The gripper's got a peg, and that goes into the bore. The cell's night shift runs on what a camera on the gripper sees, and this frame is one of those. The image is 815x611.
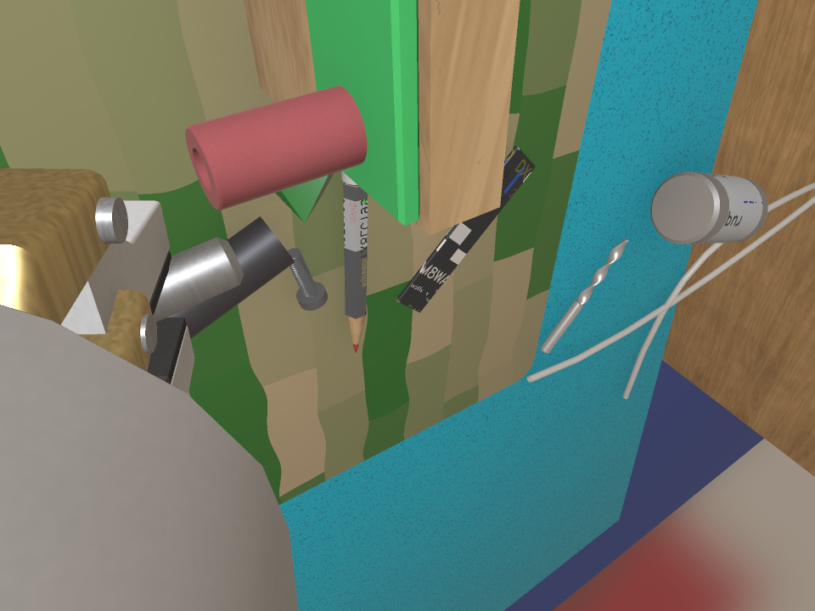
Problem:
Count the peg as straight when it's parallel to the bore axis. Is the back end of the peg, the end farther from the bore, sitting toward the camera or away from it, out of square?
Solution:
Away from it
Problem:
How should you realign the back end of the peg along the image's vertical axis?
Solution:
Tilt it up
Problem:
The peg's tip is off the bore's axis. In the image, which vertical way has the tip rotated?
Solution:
Up
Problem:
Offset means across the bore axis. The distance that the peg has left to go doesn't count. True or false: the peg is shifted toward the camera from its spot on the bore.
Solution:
True
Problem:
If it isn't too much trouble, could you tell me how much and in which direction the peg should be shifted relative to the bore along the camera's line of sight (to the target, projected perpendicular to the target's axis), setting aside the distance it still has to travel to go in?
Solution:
24.0 mm away from the camera
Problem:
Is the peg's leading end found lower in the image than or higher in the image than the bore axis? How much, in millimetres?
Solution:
15.7 mm lower
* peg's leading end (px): (235, 257)
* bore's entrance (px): (202, 169)
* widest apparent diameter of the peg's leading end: 36 px
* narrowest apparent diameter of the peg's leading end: 1 px
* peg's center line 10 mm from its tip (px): (174, 284)
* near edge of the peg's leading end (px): (237, 259)
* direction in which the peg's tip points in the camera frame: [0.87, -0.43, 0.25]
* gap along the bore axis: 4.4 mm
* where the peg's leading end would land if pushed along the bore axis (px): (261, 248)
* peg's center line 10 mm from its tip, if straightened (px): (173, 280)
